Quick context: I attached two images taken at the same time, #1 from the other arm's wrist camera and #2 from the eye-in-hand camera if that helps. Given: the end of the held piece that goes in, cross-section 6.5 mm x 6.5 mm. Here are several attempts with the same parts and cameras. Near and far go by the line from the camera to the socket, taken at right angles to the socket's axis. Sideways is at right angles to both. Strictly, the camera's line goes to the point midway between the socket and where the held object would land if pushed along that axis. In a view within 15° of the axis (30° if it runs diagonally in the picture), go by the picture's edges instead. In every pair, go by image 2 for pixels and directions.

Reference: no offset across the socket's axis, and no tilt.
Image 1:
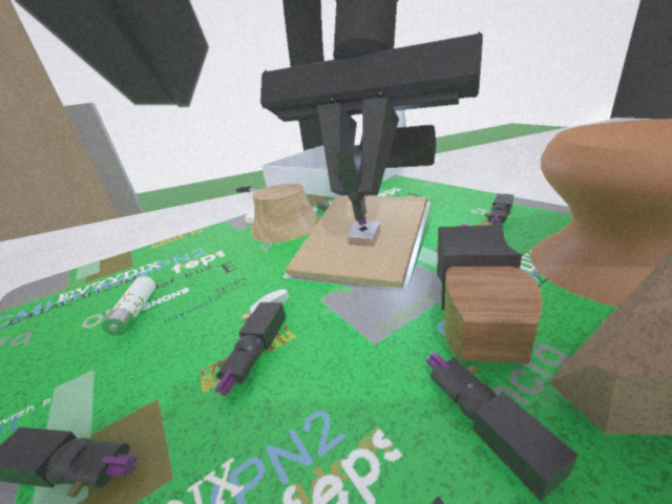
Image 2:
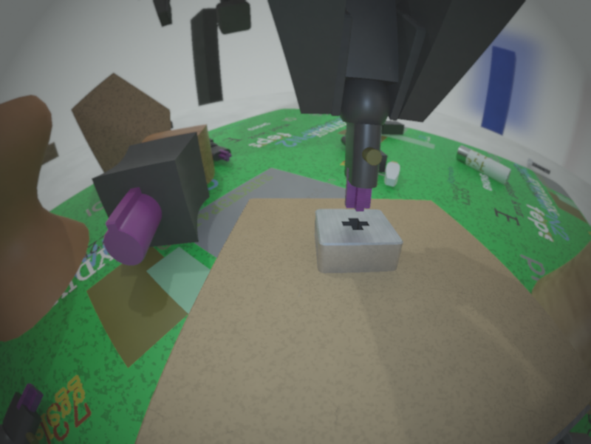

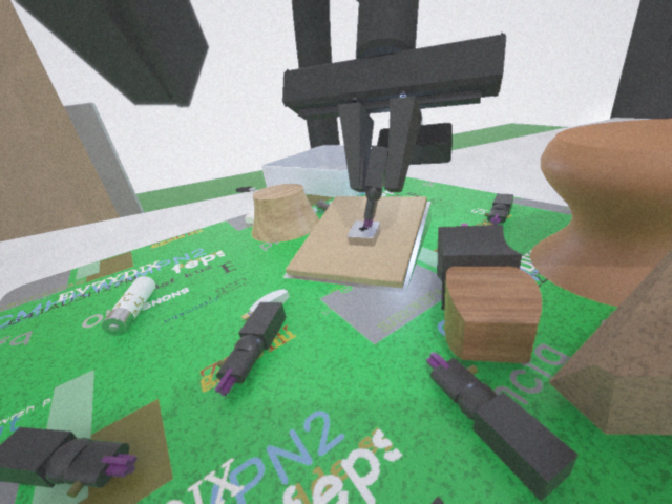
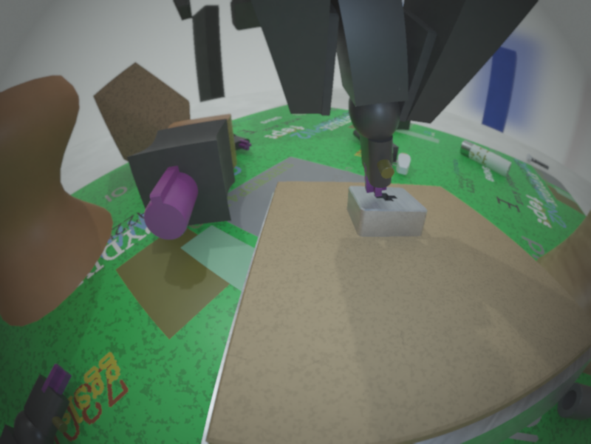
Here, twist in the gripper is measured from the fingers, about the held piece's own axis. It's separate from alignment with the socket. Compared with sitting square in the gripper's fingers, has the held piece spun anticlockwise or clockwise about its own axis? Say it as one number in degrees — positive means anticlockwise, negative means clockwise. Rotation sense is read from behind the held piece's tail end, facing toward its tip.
2
